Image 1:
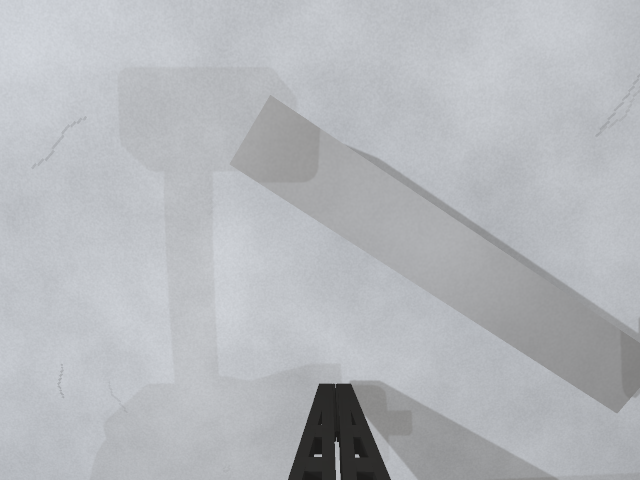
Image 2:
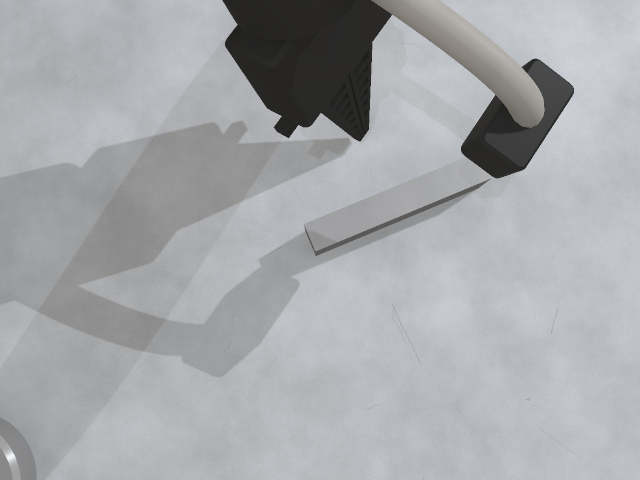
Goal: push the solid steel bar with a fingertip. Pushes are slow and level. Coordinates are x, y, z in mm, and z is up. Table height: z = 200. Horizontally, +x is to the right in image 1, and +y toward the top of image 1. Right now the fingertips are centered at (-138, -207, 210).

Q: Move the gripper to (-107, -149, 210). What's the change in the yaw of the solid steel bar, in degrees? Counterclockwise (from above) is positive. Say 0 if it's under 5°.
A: -13

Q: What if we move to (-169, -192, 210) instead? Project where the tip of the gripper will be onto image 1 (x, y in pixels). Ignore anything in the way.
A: (241, 347)
